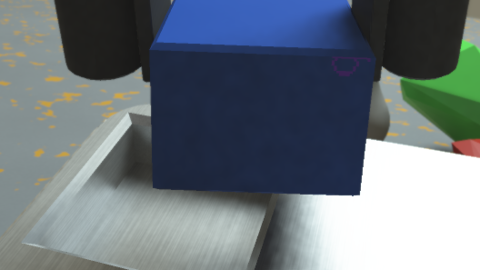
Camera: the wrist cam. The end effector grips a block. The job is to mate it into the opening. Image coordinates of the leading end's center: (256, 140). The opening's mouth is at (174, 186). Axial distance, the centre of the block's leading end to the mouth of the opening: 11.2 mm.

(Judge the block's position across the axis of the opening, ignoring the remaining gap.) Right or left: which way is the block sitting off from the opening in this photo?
right
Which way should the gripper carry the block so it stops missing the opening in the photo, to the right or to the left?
It should carry it to the left.
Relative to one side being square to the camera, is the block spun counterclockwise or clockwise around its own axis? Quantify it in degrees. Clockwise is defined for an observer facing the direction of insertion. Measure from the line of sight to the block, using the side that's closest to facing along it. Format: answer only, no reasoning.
counterclockwise, 1 degree
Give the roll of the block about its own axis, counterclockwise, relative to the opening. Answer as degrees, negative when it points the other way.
+15
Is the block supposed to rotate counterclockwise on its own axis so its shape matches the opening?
no
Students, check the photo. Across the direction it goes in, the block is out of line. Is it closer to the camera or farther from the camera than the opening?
Closer
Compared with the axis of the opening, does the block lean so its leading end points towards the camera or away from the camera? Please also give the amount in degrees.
towards, 6 degrees
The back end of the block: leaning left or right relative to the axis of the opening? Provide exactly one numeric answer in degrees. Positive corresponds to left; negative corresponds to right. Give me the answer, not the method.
-2
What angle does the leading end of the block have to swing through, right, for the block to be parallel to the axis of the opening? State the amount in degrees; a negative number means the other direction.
+2
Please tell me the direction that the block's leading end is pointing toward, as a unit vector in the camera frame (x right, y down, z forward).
[-0.04, 0.95, 0.32]
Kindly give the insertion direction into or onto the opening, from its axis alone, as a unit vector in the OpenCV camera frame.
[-0.01, 0.91, 0.42]
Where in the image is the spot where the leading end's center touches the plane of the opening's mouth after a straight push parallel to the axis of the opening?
(255, 193)
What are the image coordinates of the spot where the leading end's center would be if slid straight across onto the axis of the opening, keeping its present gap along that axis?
(171, 134)
